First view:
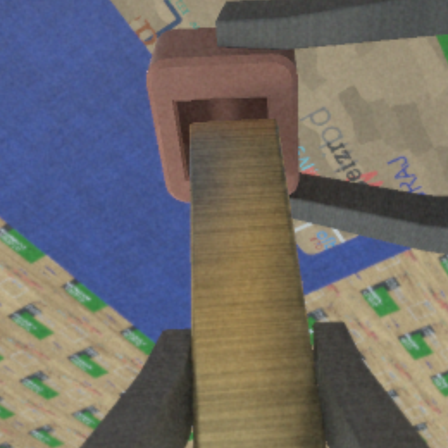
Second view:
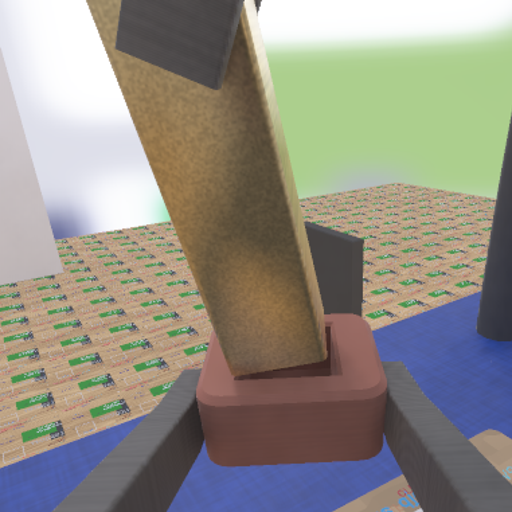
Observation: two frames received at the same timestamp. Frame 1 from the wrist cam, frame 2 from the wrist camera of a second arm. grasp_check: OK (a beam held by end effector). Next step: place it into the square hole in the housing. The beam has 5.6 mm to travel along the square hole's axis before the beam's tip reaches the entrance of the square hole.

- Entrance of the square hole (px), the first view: (225, 140)
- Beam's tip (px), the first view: (235, 154)
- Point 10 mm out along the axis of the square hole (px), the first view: (224, 155)
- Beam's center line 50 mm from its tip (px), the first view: (244, 267)
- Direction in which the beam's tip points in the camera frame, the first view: [-0.10, -0.79, 0.60]
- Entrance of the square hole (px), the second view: (288, 348)
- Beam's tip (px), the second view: (280, 339)
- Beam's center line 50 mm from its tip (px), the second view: (235, 190)
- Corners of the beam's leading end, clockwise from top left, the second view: (240, 322), (323, 307), (327, 360), (229, 377)
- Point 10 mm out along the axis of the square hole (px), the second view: (286, 322)
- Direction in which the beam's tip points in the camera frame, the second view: [0.21, 0.81, 0.54]
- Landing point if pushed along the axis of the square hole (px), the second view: (281, 354)
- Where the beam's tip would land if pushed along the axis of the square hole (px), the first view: (235, 145)
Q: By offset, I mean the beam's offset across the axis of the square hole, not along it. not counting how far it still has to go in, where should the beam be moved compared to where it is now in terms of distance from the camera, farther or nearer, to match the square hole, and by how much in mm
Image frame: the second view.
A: farther, 3 mm
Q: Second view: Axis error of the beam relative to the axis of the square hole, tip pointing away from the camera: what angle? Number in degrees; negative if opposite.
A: 2.9
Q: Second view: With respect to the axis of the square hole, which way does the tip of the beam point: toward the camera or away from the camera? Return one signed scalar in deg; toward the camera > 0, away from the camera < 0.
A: -2.9
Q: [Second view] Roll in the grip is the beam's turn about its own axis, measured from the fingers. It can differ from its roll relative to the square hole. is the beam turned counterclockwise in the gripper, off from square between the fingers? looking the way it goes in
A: no
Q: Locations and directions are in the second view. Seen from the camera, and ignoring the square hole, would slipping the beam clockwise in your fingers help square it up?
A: No
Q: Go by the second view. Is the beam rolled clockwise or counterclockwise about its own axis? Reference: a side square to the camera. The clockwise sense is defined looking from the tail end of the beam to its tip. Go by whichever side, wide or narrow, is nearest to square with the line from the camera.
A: Clockwise
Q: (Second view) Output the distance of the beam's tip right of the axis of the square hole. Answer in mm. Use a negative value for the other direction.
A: -3
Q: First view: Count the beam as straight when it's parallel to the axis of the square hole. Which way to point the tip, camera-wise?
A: Away from the camera.
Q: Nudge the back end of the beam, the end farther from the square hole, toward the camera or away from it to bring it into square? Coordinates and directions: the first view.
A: Toward the camera
